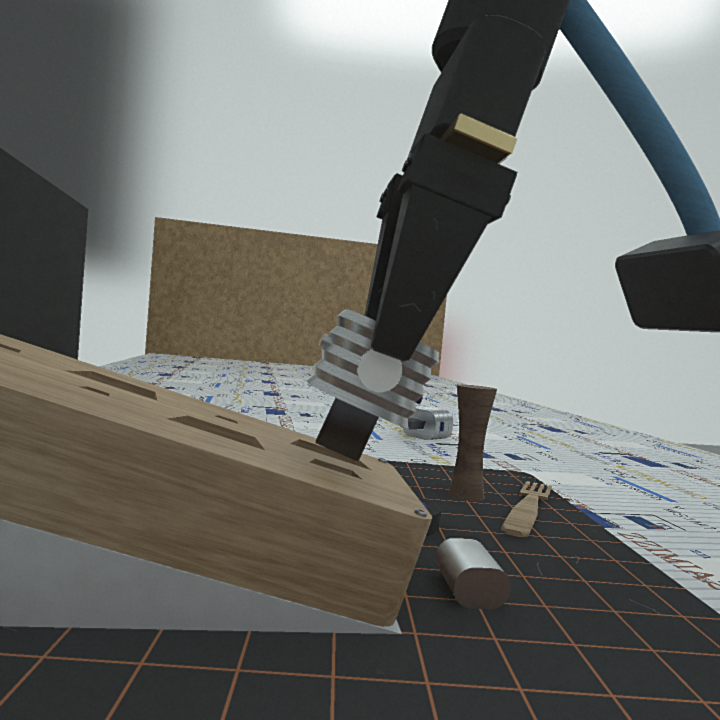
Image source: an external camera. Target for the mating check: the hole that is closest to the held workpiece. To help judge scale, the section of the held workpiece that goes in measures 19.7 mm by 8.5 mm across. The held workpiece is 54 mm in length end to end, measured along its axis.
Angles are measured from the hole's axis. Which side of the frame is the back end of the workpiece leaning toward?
Right

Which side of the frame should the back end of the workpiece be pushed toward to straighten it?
Left

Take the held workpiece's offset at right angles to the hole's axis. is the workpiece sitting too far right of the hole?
no

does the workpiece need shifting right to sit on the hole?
yes
